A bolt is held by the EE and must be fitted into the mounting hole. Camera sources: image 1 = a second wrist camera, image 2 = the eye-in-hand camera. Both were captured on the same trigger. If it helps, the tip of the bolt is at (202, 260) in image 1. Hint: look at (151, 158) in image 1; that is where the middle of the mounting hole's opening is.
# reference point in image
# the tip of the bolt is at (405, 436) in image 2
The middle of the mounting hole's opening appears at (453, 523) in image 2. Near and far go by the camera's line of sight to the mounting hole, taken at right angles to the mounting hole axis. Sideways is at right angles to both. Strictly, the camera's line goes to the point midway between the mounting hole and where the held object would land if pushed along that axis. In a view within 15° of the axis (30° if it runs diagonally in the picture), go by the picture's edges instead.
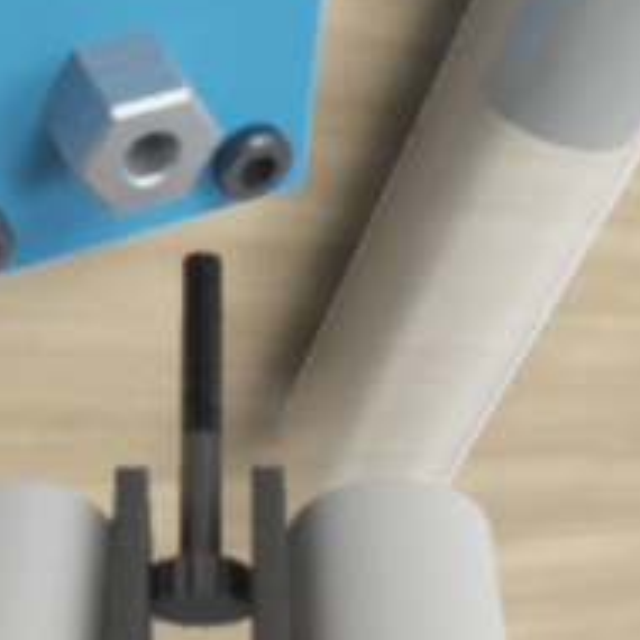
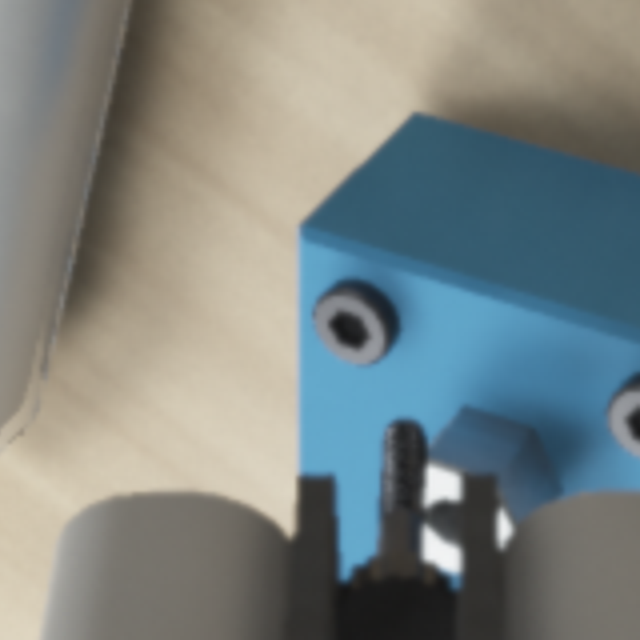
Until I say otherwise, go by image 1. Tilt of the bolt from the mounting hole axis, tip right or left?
right
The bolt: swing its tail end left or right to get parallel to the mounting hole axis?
right
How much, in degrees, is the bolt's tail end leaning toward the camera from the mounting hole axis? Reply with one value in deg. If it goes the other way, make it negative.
-4
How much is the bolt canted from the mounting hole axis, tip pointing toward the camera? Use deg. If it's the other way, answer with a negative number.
4
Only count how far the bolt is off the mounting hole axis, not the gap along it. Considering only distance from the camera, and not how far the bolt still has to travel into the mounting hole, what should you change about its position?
Move it closer to the camera
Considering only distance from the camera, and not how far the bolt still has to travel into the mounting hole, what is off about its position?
It is too far from the camera
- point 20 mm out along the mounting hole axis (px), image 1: (284, 367)
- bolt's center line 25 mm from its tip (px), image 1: (199, 594)
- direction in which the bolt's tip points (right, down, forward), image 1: [0.00, -0.93, 0.36]
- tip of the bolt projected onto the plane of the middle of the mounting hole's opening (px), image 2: (422, 416)
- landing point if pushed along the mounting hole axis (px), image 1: (187, 236)
